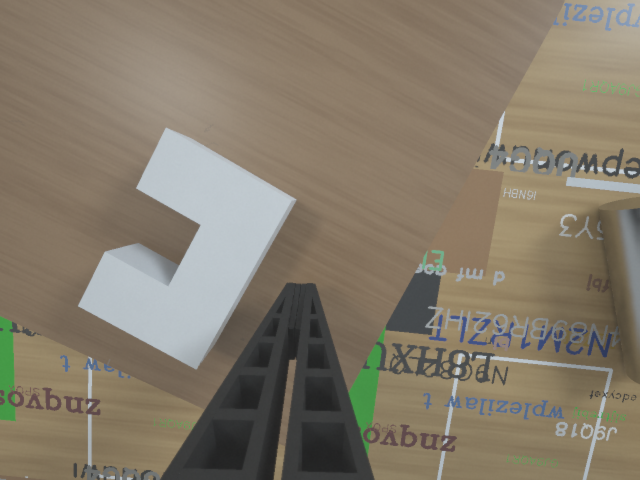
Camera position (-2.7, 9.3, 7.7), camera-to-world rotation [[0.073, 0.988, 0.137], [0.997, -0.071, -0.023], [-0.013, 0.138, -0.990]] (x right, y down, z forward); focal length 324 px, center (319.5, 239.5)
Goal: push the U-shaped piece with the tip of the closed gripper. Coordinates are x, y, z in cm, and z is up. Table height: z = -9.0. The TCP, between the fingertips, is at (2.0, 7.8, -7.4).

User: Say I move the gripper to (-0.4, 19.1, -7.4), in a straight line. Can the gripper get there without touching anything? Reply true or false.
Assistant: true
